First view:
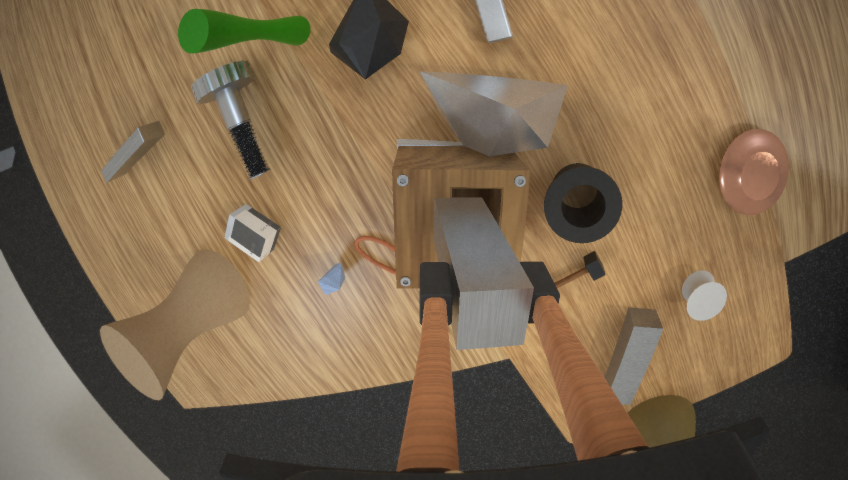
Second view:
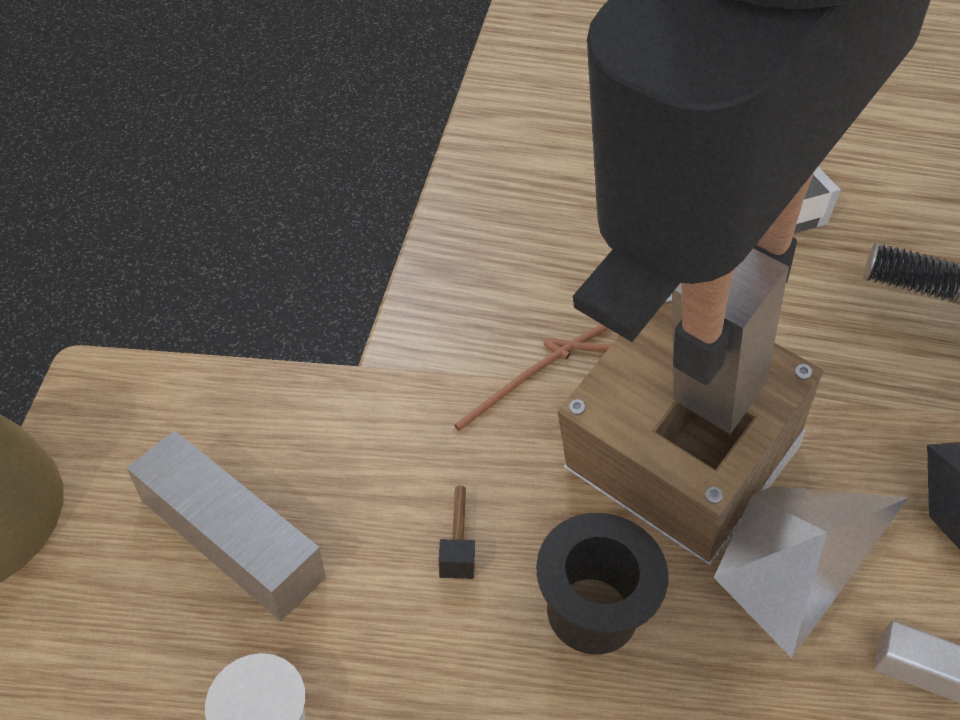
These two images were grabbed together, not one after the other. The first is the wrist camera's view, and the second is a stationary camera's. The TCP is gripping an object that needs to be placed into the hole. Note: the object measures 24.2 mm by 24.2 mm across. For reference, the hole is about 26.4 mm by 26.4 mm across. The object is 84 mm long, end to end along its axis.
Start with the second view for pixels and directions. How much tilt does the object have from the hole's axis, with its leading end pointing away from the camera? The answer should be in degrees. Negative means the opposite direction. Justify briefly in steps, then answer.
Leading end at (719, 391)
50 mm back along its center line: (725, 330)
If it were straight, that would be at (730, 322)
The difference has a component of 8.7 px toward the camera
At about 2.63 px/mm, that's 8.7 / 2.63 = 3.3 mm
Its back end leans asin(3.3 / 50) = 4° that way, so its leading end points away from the camera
Final answer: 4

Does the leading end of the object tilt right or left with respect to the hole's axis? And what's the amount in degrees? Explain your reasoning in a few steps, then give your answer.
Leading end at (719, 391)
50 mm back along its center line: (725, 330)
If it were straight, that would be at (730, 322)
The difference has a component of 4.4 px left
At about 3.16 px/mm, that's 4.4 / 3.16 = 1.4 mm
Its back end leans asin(1.4 / 50) = 2° that way, so its leading end points right
Final answer: 2 degrees right

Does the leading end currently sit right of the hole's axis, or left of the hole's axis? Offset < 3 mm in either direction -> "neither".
Right

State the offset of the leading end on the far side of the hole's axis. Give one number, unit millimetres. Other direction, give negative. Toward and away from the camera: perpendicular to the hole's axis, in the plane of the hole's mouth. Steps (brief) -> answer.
The second view: leading end at (719, 391), hole at (704, 423)
The first view: leading end at (457, 219), hole at (476, 212)
Let g be the gap along the axis, d the offset away from the second view's camera, and s the offset to the right in the second view
s ≈ 3.8 mm
In the second view it looks 12.2 mm out along the axis: 0.43 g + 0.9 d - 0.01 s = 12.2
In the first view it looks -10.3 mm across the axis (right is positive): -0.99 d - 0.11 s = -10.3
Solving: g = 7.6 mm, d = 10.0 mm
Final answer: 10.0
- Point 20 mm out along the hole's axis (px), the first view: (481, 228)
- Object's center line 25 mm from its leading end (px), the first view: (465, 241)
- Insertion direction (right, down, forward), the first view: [0.00, -0.44, 0.90]
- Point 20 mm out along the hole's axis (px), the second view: (708, 399)
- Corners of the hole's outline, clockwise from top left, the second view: (694, 379), (755, 415), (715, 468), (654, 430)
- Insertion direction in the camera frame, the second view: [0.14, 0.48, 0.86]
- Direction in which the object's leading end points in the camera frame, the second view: [0.18, 0.43, 0.88]
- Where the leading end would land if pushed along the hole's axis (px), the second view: (718, 401)
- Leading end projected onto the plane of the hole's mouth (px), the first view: (456, 213)
